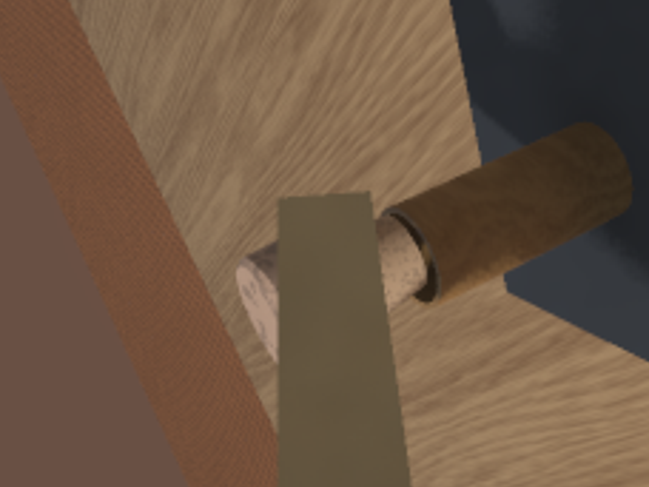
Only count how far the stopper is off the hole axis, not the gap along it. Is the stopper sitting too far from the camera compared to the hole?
No
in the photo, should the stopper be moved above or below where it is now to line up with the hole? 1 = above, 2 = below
2
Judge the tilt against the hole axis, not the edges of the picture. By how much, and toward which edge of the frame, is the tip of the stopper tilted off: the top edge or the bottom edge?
4° toward the top edge
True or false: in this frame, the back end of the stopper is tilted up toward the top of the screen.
False
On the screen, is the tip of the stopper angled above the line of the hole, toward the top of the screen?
Yes
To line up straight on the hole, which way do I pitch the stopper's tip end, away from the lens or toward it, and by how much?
Away from the lens, 4°
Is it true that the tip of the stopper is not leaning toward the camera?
No
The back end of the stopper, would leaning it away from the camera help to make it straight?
No
